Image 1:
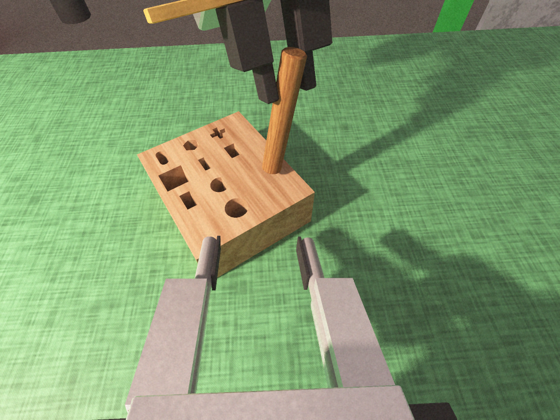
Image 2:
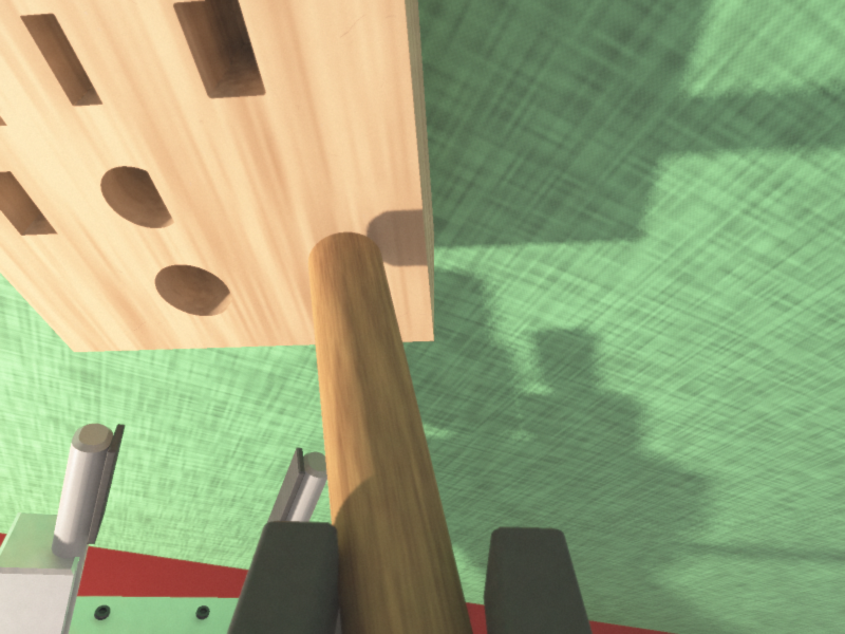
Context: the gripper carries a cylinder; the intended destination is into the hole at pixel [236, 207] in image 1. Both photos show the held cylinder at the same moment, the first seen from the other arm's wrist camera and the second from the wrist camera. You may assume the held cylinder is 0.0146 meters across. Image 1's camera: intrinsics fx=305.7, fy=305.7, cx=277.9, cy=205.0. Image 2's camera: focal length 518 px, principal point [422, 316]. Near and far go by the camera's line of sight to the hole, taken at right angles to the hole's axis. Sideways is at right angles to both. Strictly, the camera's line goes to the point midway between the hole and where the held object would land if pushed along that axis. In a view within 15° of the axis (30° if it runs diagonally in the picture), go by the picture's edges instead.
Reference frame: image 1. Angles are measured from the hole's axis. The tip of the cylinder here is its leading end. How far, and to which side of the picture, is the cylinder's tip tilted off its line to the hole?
11° to the left

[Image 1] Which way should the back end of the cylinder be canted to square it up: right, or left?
It should be canted left.

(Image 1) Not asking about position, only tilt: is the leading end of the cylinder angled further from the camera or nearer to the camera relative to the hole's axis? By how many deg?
nearer, 6 degrees

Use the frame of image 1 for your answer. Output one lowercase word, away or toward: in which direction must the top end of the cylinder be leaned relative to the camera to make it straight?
toward

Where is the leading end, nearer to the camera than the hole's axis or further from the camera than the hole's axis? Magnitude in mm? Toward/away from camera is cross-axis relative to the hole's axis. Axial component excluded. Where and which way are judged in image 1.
further, 28.1 mm

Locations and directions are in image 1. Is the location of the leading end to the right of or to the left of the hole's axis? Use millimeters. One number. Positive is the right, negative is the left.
+29.0
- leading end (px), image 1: [271, 168]
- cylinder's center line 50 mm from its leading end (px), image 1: [283, 109]
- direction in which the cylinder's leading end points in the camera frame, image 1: [-0.17, 0.67, 0.72]
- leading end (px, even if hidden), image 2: [344, 258]
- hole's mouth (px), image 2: [193, 291]
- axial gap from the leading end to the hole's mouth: 5.2 mm
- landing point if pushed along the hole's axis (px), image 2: [347, 241]
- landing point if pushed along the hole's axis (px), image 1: [271, 173]

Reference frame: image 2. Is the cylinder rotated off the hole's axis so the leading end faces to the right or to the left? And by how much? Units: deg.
left, 11 degrees

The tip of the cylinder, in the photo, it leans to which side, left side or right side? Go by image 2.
left
